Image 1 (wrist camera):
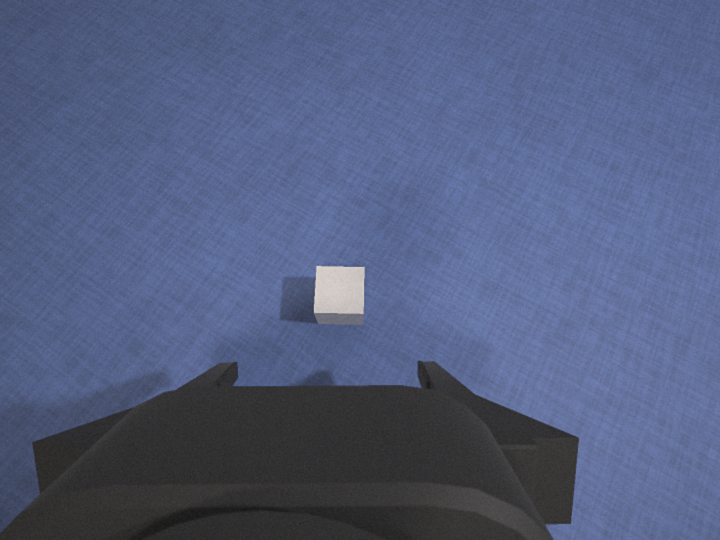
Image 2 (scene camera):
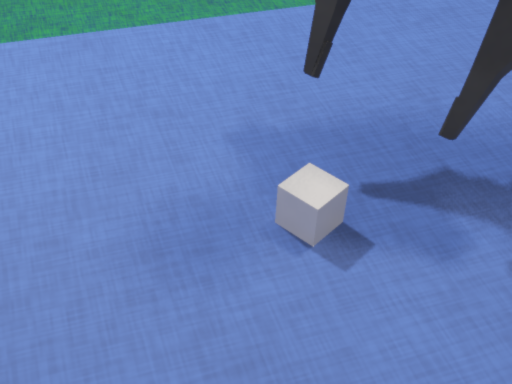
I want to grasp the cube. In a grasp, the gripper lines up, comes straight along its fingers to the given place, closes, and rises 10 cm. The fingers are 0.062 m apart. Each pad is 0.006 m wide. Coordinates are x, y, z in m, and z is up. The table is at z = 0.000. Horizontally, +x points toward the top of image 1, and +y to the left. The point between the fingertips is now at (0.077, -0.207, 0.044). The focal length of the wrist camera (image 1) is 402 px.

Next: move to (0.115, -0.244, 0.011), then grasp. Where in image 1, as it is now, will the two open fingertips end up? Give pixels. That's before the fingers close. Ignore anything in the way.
(346, 293) and (481, 292)

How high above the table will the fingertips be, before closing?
0.011 m

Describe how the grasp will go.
A finger hits the cube on the way in.

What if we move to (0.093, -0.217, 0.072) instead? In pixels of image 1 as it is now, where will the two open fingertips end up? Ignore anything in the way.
(250, 302) and (459, 301)

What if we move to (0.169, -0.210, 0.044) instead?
(268, 147) and (413, 147)

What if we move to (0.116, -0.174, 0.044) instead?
(159, 263) and (323, 262)

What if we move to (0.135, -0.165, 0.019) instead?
(173, 246) and (309, 245)

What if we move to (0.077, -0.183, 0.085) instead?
(94, 350) and (342, 348)

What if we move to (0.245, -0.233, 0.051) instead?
(326, 7) and (455, 8)

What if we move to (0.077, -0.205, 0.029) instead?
(244, 374) and (406, 373)

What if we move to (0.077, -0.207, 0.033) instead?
(246, 373) and (413, 372)
